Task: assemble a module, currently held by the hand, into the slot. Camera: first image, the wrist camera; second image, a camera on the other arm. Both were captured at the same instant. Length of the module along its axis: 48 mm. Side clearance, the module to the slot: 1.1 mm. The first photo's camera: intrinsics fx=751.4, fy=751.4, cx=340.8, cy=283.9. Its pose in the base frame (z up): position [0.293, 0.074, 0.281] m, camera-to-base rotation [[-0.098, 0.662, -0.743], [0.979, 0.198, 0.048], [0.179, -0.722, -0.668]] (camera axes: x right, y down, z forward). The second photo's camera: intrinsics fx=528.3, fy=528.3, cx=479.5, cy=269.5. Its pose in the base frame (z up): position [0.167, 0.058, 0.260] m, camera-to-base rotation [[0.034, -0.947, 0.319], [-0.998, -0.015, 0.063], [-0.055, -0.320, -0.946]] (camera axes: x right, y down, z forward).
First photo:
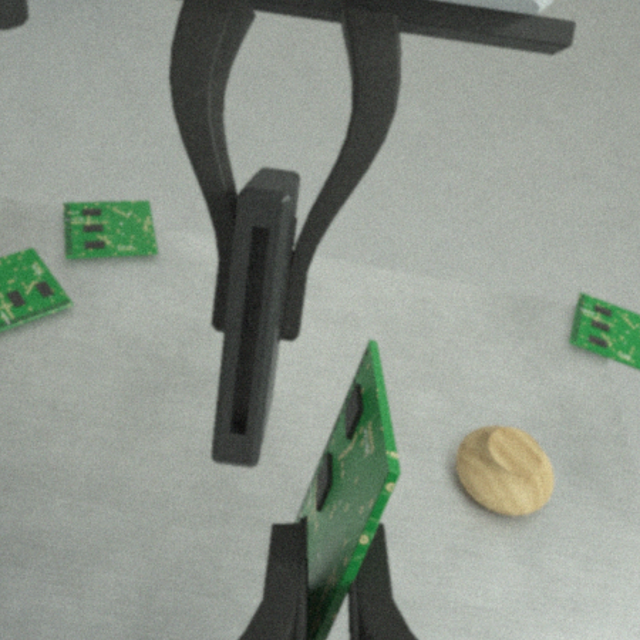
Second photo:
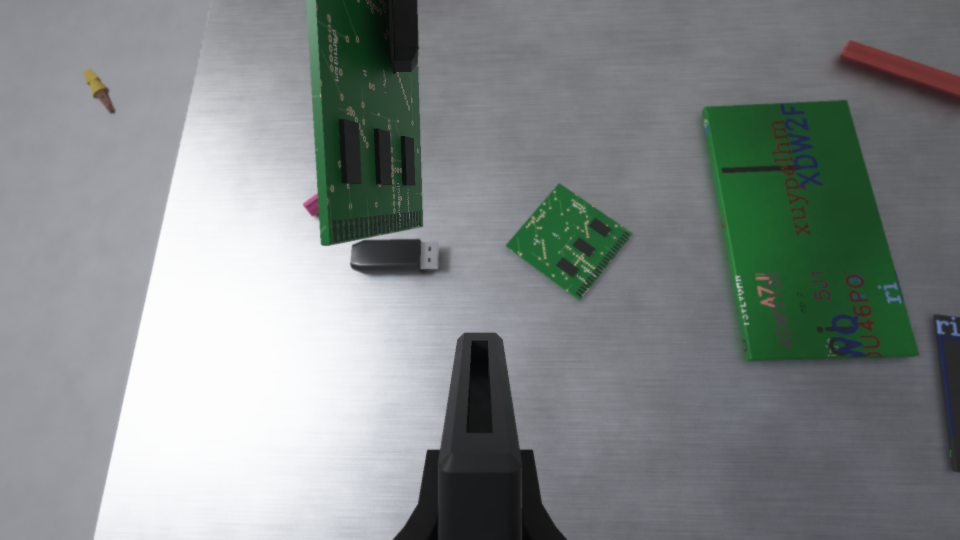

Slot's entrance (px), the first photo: (248, 334)
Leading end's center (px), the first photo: (329, 446)
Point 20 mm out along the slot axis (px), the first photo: (236, 368)
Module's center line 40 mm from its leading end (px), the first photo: (329, 582)
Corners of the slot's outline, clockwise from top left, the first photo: (252, 225), (270, 228), (245, 435), (229, 433)
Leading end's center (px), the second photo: (382, 234)
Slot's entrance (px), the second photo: (479, 375)
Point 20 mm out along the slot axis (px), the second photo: (479, 271)
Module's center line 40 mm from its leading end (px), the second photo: (373, 27)
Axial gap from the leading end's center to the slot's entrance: 26.0 mm
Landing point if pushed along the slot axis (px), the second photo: (385, 357)
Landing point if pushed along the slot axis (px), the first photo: (331, 392)
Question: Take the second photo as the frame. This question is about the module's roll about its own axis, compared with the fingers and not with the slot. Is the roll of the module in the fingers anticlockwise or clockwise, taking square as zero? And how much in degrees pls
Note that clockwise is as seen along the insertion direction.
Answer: Clockwise, 20°
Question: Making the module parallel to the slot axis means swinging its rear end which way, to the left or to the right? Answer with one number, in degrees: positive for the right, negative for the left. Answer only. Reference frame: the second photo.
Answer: 1
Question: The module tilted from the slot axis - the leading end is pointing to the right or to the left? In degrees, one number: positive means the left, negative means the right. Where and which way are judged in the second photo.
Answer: -1
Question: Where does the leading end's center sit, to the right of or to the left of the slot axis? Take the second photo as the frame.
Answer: Left
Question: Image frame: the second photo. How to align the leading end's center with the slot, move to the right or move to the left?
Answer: Right
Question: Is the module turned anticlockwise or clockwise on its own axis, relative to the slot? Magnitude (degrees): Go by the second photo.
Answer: Clockwise, 13°
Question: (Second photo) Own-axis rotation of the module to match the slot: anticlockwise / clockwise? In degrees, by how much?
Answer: Anticlockwise, 13°
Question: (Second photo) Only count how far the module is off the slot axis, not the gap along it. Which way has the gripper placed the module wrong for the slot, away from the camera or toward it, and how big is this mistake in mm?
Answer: Away from the camera, 12.9 mm.
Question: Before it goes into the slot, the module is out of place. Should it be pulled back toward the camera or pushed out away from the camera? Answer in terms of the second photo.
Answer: Pulled back
